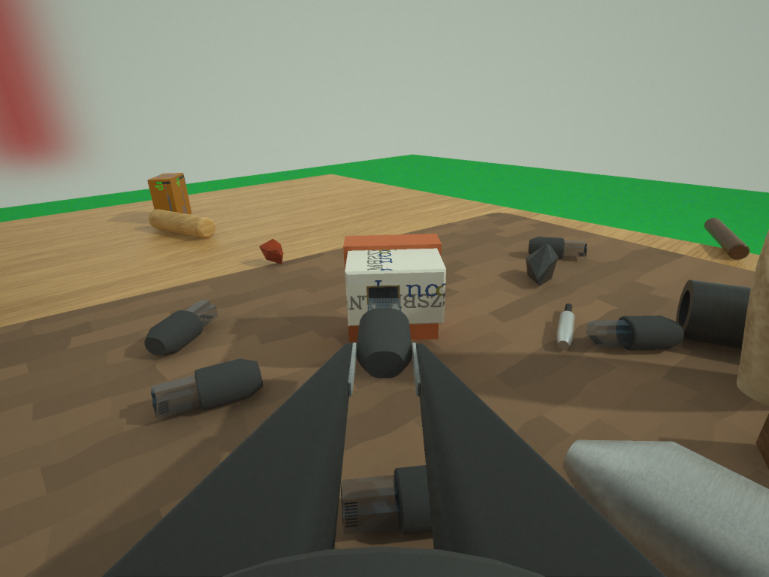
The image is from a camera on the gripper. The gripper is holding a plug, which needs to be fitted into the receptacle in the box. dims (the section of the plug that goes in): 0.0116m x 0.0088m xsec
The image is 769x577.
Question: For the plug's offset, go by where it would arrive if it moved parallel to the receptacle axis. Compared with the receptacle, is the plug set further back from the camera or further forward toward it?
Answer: Further forward
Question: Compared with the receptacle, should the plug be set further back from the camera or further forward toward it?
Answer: Further back
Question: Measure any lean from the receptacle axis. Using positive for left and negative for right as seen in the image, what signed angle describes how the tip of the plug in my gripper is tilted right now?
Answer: -2°
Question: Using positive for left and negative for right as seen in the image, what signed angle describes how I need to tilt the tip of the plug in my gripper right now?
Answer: 2°
